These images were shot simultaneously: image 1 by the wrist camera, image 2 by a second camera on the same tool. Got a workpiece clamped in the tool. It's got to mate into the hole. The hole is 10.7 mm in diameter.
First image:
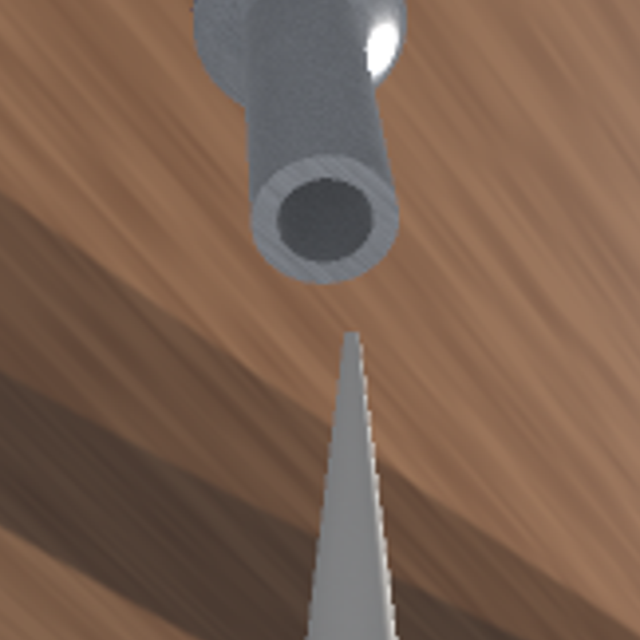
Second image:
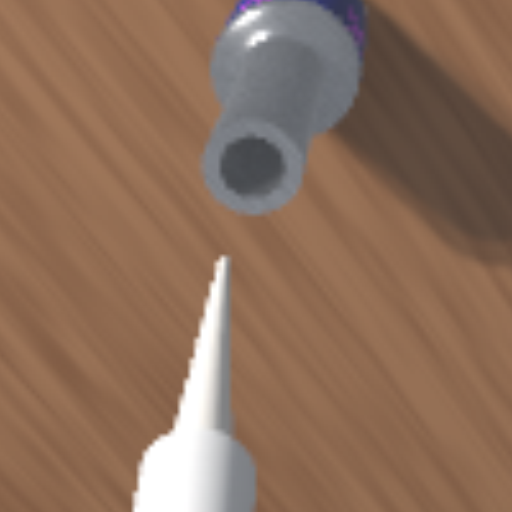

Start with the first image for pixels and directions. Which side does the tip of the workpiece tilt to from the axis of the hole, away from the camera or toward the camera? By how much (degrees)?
3 degrees away
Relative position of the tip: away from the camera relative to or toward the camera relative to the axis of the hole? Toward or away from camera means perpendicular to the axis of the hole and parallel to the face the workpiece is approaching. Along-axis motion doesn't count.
toward
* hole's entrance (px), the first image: (325, 221)
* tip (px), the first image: (351, 337)
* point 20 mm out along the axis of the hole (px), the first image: (338, 321)
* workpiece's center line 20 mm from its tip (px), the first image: (351, 462)
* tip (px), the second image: (224, 261)
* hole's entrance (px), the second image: (252, 167)
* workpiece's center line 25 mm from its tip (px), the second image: (212, 353)
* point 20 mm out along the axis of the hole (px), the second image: (235, 216)
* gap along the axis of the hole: 28.0 mm
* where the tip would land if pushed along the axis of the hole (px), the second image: (248, 187)
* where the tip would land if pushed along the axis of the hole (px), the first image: (331, 192)
